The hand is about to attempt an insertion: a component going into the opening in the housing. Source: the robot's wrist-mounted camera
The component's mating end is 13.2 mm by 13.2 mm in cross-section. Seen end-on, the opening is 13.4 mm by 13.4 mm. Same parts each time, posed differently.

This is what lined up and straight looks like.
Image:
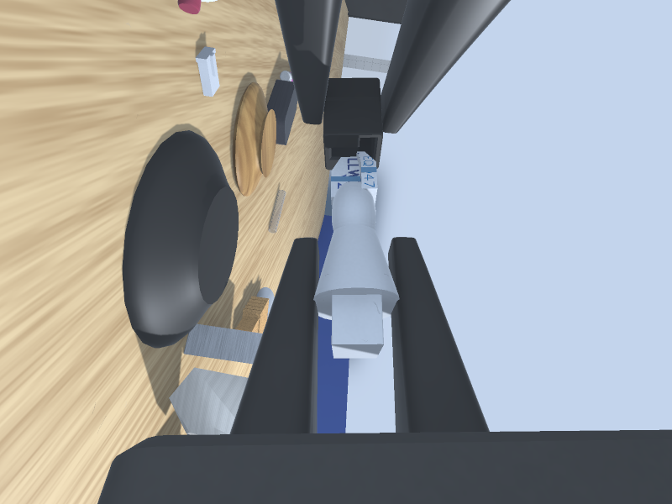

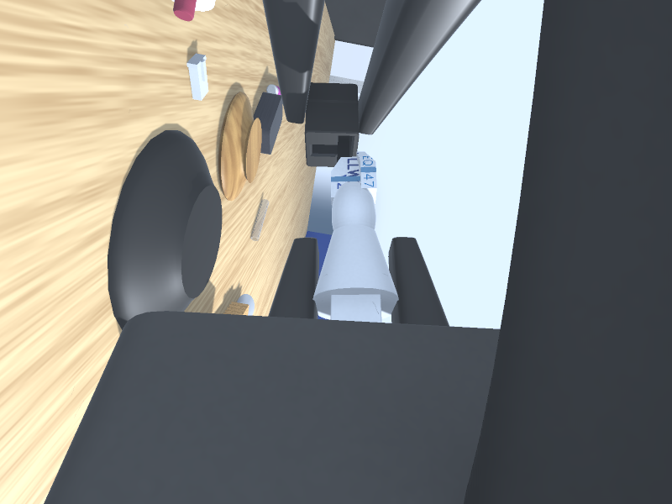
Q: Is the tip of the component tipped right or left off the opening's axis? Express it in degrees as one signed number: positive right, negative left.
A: 0.1

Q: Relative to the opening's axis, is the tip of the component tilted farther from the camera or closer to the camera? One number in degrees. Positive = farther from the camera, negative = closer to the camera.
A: -2.8

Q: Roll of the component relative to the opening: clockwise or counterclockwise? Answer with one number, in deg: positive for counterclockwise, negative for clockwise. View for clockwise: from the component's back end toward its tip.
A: 4.4

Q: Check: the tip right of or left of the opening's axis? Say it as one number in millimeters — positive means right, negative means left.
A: 6.9
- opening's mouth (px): [331, 151]
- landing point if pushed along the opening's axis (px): [352, 134]
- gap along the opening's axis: 10.2 mm

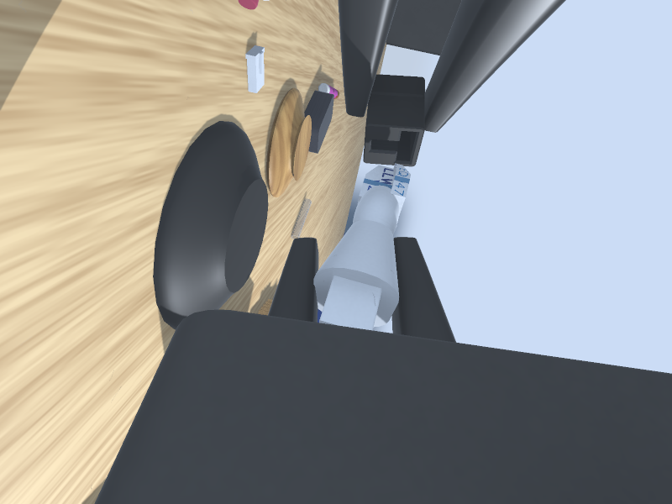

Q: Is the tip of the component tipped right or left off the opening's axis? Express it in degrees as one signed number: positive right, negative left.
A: 8.8

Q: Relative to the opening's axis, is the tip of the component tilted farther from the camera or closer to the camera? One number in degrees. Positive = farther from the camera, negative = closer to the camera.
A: 5.8

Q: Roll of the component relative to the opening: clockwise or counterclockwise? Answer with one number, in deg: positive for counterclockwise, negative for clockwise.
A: -3.7

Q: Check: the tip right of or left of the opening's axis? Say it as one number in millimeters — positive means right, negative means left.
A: -0.5
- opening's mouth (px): [391, 147]
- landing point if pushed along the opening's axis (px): [390, 155]
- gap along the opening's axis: 6.3 mm

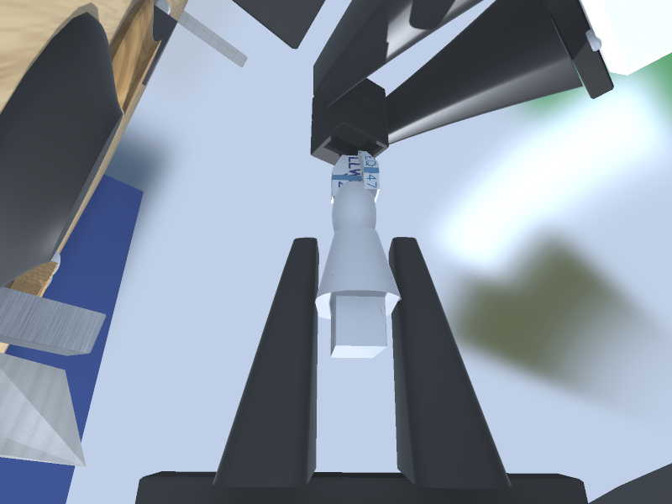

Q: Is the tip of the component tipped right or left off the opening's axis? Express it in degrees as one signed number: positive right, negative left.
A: 0.2

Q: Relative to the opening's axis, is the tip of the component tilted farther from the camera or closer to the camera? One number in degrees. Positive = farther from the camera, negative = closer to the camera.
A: -1.4

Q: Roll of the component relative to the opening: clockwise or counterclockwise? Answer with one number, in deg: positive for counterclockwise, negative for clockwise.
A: 31.8

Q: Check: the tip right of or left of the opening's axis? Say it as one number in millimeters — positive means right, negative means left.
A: 1.2
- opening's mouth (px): [349, 151]
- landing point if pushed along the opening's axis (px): [353, 157]
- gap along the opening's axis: 0.2 mm

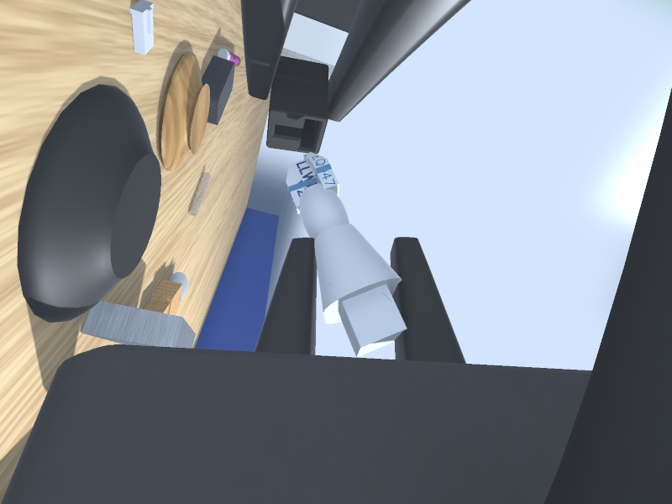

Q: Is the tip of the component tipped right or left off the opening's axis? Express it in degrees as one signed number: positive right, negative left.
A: -22.1

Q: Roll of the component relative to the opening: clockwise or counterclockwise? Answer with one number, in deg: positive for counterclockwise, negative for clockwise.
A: 13.4

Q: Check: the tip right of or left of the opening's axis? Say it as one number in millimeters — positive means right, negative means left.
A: 2.0
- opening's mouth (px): [295, 134]
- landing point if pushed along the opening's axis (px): [302, 135]
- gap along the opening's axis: 10.6 mm

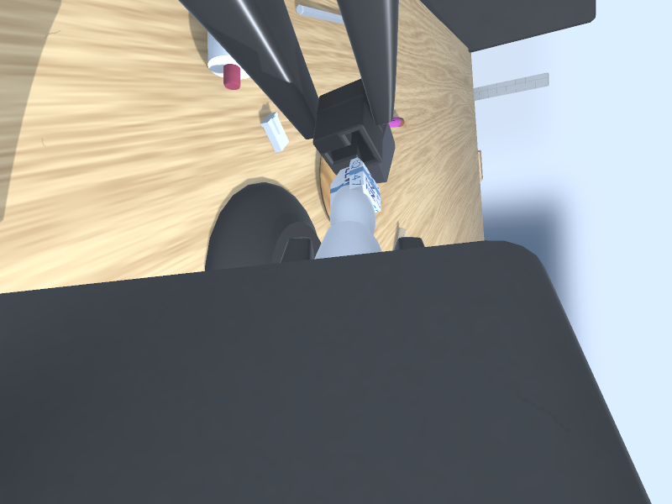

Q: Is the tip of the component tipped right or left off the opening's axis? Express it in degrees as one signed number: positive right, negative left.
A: -3.3

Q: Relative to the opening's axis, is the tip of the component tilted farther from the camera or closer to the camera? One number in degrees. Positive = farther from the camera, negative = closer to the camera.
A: 1.7

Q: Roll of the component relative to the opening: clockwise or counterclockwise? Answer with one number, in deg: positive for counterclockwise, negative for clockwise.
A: 0.1

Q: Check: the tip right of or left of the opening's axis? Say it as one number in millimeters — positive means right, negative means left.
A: 1.6
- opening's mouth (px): [348, 152]
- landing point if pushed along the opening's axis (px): [352, 156]
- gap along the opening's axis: 5.5 mm

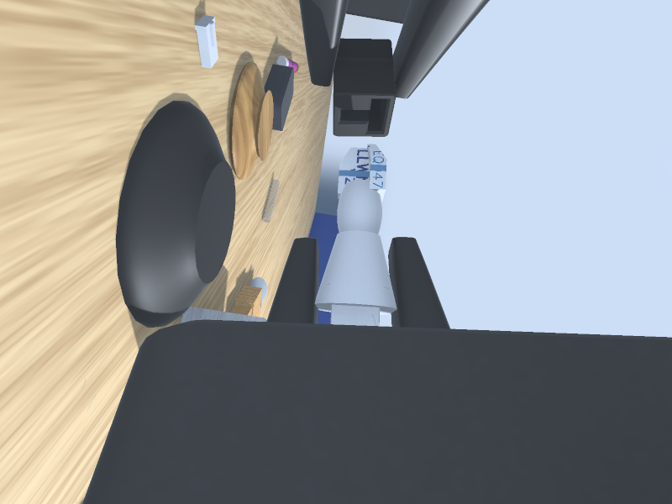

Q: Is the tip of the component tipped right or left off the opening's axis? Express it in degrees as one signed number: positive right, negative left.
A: 4.4

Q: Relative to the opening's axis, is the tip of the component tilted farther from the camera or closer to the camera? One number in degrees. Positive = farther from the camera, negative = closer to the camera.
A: -10.1

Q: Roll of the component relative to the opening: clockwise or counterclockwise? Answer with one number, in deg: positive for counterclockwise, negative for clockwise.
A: 1.8

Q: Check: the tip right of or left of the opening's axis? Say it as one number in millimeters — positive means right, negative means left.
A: -0.2
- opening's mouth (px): [362, 117]
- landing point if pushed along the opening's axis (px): [362, 124]
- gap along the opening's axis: 9.8 mm

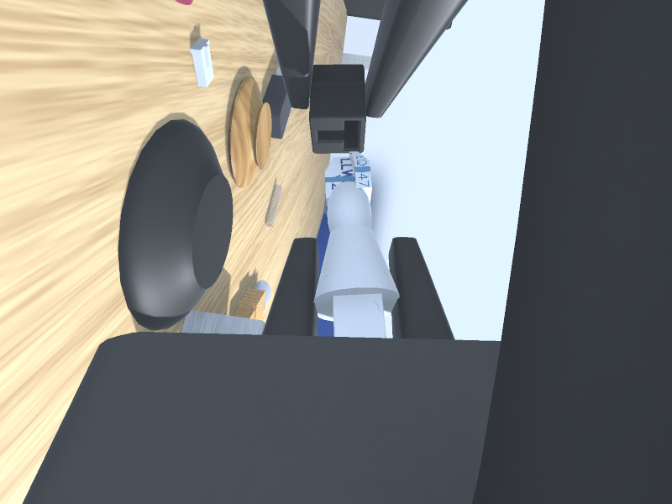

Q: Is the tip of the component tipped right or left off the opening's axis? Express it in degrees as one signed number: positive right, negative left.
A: -2.8

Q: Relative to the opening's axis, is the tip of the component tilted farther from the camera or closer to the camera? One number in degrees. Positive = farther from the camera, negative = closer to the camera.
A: 0.0

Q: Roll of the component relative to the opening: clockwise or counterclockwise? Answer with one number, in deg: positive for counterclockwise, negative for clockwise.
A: 0.0

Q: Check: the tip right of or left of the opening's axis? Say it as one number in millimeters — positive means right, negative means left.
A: 2.4
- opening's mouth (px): [337, 136]
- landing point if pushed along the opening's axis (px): [345, 132]
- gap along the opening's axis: 10.7 mm
